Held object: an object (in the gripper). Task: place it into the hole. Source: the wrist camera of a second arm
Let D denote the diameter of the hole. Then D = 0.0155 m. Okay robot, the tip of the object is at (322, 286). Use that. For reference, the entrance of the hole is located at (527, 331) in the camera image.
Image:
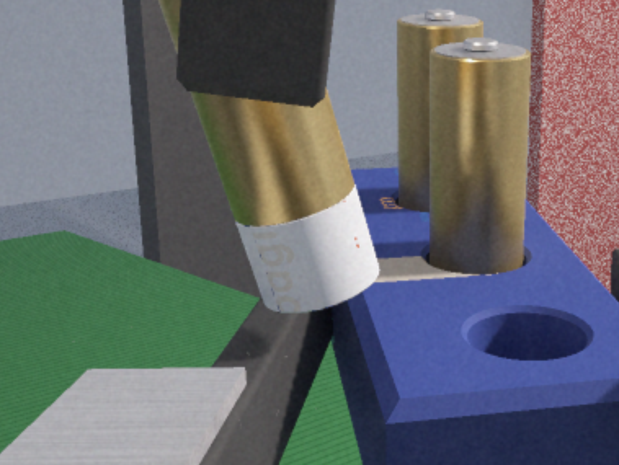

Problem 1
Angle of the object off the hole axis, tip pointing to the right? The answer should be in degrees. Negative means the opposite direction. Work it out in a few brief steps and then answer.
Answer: Tip at (322, 286)
20 mm back along its center line: (271, 128)
If it were straight, that would be at (315, 122)
The difference has a component of 43.3 px to the left
At about 8.99 px/mm, that's 43.3 / 8.99 = 4.8 mm
Its tail end leans asin(4.8 / 20) = 14° that way, so its tip points to the right
=> 14
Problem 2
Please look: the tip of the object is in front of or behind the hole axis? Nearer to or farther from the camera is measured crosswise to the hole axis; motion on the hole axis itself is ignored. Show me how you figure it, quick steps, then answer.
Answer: Tip at (322, 286), hole at (527, 331)
Gap along the axis ≈ 8.0 mm
Pushed straight in, it lands at (325, 347)
Its miss has a component of 16.0 px toward the viewer
Scale that way ≈ 3.39 px/mm
Offset = 16.0 / 3.39 = 4.7 mm
=> In front
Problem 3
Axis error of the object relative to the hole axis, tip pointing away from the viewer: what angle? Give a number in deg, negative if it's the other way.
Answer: 2
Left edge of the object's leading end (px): (265, 299)
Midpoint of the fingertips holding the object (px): (257, 74)
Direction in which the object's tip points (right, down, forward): [0.22, 0.87, 0.43]
